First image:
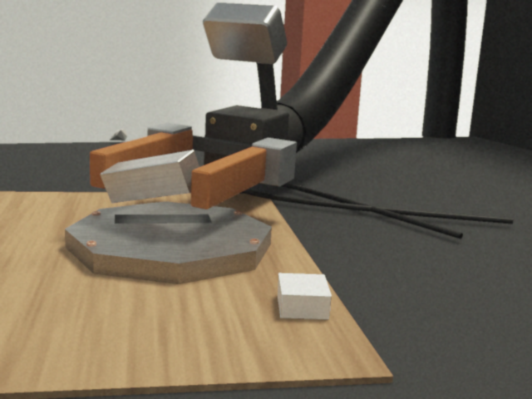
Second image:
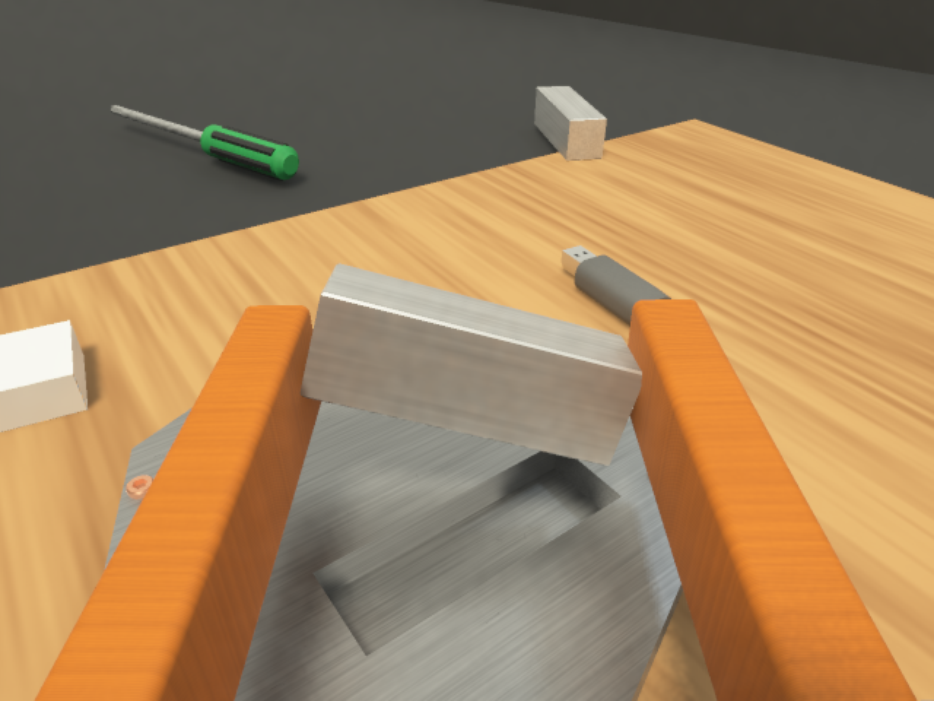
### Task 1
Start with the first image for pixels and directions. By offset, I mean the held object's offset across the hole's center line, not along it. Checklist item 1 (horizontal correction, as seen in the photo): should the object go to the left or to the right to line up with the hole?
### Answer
Right

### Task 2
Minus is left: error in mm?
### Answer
-4 mm

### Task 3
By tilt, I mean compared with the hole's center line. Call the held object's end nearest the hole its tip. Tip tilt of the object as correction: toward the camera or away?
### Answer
As correction, the tip should be tilted 2° toward the camera.

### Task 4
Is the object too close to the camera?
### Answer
Yes.

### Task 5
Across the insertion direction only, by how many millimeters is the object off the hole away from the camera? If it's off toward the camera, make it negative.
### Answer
-13 mm

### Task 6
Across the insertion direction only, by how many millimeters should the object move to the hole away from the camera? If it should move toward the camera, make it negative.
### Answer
+13 mm

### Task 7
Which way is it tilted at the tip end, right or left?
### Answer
right
